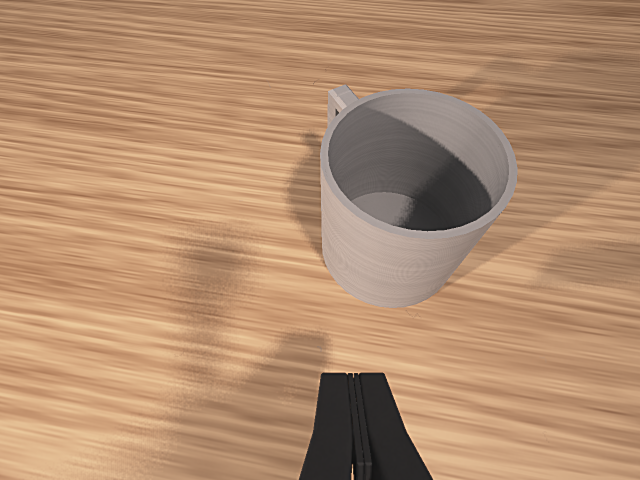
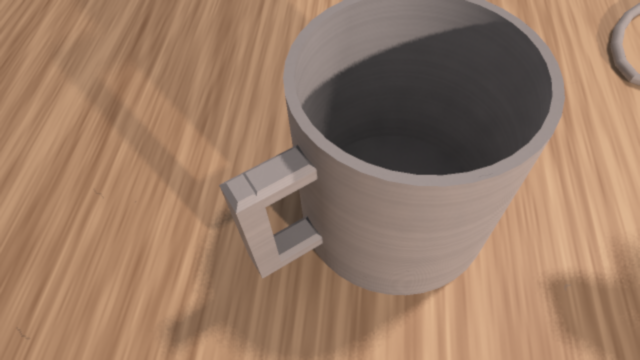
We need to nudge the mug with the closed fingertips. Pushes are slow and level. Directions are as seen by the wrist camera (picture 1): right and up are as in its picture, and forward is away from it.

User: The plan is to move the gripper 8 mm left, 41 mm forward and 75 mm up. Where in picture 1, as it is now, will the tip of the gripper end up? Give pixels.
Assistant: (327, 196)

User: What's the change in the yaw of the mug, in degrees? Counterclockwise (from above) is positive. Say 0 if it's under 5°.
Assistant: -20
